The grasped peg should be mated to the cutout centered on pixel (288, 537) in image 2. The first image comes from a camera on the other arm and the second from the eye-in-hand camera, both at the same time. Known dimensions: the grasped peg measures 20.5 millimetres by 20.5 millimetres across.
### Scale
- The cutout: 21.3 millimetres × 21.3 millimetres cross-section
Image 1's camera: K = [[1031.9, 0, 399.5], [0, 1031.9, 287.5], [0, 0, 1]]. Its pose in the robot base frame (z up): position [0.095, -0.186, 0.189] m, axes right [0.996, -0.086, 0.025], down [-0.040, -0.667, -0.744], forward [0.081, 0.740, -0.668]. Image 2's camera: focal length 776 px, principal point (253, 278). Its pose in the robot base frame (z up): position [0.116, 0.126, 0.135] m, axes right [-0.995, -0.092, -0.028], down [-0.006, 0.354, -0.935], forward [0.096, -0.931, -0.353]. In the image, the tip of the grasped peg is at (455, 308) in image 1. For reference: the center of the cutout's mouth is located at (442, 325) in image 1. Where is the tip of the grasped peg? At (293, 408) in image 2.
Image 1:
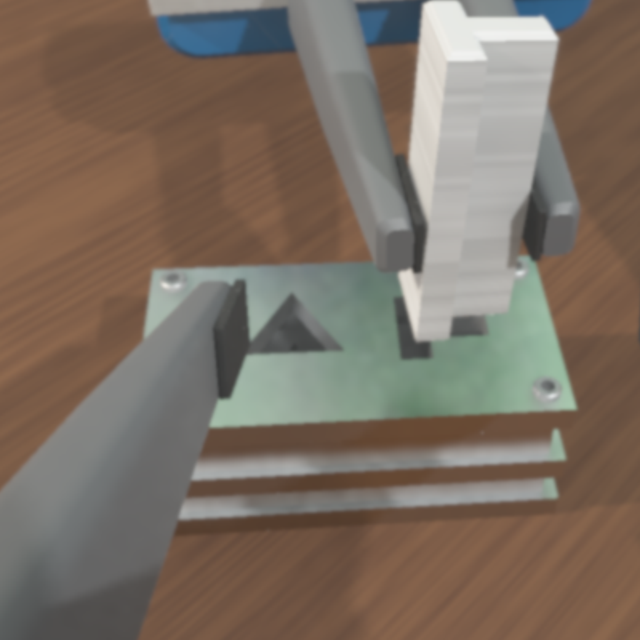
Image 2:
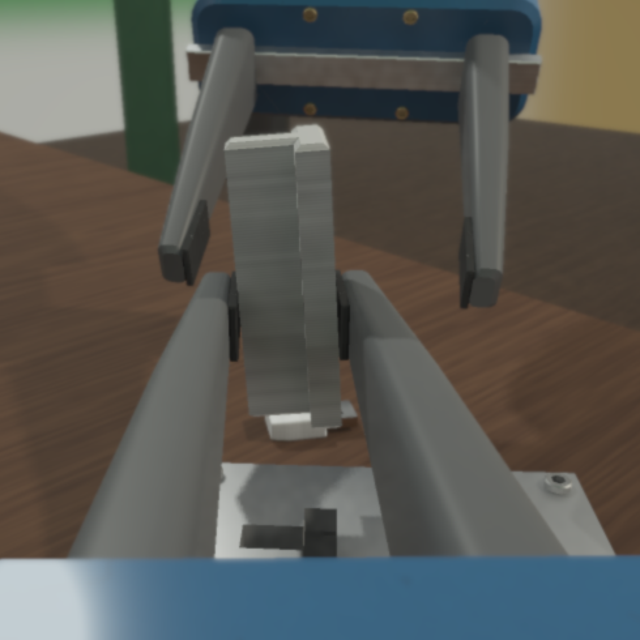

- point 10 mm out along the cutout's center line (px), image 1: (444, 293)
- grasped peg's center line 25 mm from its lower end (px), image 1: (468, 210)
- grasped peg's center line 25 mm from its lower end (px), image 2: (286, 310)
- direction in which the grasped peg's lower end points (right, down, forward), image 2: [0.08, 0.92, 0.37]
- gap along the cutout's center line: 22 mm
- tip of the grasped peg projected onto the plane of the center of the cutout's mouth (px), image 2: (294, 488)
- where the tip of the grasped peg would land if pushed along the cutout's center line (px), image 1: (449, 381)
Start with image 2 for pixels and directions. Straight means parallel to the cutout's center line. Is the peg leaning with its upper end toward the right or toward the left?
Its upper end is leaning toward the left.
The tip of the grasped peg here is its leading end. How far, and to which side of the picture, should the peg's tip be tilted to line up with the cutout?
3° to the left
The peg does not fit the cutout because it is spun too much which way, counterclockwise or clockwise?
counterclockwise
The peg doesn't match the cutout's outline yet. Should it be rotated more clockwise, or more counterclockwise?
It should be rotated more clockwise.
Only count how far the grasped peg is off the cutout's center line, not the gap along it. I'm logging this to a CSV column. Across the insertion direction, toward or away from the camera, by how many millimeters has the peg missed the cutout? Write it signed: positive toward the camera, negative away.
-18
